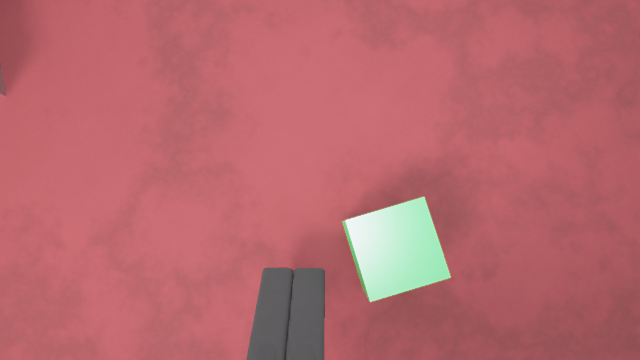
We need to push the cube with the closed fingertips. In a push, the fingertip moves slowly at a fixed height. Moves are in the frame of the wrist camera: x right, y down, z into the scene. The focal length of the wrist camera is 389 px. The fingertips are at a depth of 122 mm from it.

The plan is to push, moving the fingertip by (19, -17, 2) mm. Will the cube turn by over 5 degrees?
Yes.
